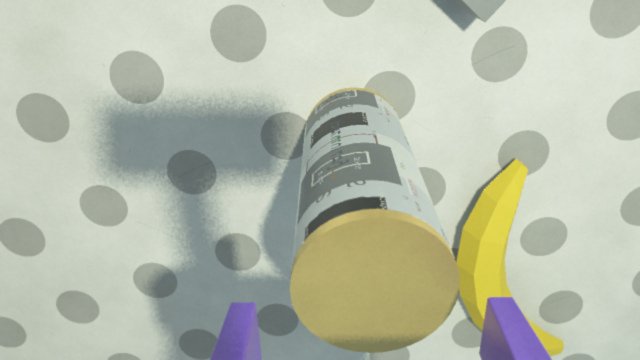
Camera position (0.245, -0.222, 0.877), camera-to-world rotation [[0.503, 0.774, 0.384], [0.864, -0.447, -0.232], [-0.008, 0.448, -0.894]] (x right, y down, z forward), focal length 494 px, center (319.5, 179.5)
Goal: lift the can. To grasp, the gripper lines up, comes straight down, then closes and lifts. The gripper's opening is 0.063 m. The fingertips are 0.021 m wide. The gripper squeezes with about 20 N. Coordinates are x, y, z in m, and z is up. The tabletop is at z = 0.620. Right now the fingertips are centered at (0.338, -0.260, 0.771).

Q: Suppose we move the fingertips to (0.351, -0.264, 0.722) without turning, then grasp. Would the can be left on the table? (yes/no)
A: no

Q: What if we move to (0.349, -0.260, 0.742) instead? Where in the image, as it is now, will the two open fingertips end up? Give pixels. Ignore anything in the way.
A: (285, 289) and (469, 285)

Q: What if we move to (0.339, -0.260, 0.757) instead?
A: (265, 301) and (471, 297)
